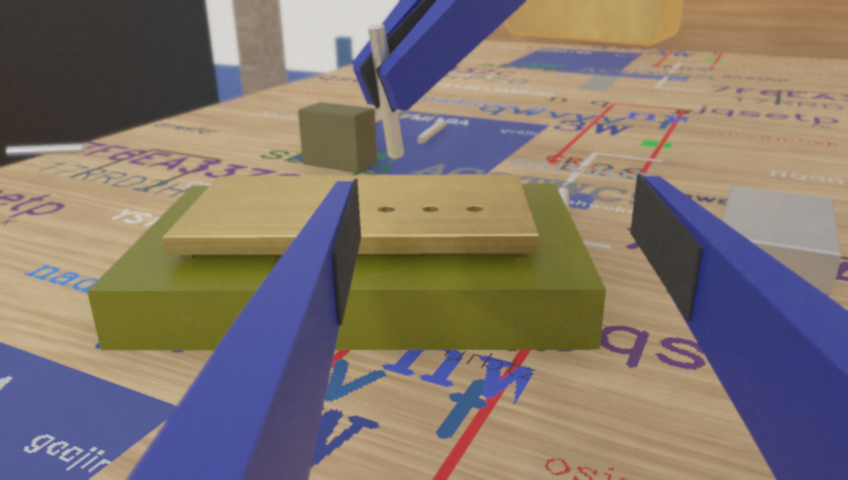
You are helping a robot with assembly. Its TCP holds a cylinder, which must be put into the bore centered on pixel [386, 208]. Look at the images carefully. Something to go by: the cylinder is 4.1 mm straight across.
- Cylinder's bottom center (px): x=396, y=156
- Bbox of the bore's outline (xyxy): [378, 205, 395, 211]
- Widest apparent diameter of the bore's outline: 17 px
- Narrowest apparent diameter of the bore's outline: 6 px
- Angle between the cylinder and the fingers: 71°
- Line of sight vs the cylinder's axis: 69°
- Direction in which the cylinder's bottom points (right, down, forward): [0.12, 0.87, 0.48]
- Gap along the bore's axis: 13 mm
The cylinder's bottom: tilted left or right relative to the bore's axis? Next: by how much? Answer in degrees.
7° right
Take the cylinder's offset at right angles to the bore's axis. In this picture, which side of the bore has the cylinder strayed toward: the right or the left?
It has strayed toward the right.
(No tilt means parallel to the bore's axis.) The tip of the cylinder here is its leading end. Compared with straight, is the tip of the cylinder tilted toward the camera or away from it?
The tip is tilted 5° away from the camera.
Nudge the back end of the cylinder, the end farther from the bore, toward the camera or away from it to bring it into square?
Away from it
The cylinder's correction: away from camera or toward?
Toward the camera.
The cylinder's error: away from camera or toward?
Away from the camera.
